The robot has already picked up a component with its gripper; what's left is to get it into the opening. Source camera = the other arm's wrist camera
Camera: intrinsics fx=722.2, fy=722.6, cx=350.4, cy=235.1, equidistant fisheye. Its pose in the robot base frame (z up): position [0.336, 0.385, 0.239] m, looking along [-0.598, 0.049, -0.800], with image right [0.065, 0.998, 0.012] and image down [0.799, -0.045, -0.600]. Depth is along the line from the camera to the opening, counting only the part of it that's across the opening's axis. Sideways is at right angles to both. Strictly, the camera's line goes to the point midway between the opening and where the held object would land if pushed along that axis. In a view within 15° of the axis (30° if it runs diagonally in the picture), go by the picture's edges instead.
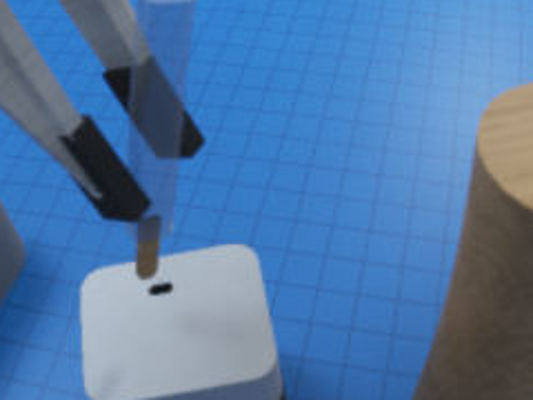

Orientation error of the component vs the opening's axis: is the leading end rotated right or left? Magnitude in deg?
Left, 16°
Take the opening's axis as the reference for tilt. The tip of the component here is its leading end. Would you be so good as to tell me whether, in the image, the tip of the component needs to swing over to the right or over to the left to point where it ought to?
It needs to swing 16° over to the right.
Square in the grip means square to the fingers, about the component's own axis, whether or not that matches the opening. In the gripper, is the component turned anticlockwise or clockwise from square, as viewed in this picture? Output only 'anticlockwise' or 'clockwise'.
clockwise
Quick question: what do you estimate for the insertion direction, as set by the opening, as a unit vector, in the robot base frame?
[0.00, 0.00, -1.00]
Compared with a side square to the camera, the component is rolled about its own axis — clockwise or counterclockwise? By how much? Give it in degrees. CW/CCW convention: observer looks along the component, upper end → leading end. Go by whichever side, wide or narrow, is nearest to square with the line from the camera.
Can't tell exactly from this view: probably between 5° counterclockwise and 34° counterclockwise. I'd look again from closer, or from another side.
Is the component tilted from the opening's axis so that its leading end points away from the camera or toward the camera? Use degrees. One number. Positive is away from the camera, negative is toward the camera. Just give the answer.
-5
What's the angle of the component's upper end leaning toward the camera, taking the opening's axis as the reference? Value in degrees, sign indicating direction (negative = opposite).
-5
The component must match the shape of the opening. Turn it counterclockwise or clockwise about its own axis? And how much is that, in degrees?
Can't tell exactly from this view: probably between 29° clockwise and 0°. A closer look or another angle would help.
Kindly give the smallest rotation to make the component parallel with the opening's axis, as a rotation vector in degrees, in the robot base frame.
[13, 11, 0]
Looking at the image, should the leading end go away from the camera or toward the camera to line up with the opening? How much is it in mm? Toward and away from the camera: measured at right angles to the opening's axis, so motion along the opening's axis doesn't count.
Away, 4.1 mm
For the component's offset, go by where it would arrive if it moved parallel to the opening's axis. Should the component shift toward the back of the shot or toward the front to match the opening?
Toward the back
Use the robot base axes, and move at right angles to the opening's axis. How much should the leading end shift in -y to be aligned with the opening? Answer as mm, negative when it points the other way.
-0.7
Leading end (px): (146, 277)
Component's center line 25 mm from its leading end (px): (150, 205)
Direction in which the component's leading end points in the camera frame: [-0.22, 0.74, 0.64]
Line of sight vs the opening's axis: 35°
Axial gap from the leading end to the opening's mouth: 13.3 mm
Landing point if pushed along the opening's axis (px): (156, 303)
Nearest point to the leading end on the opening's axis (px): (150, 262)
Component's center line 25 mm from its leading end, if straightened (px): (124, 219)
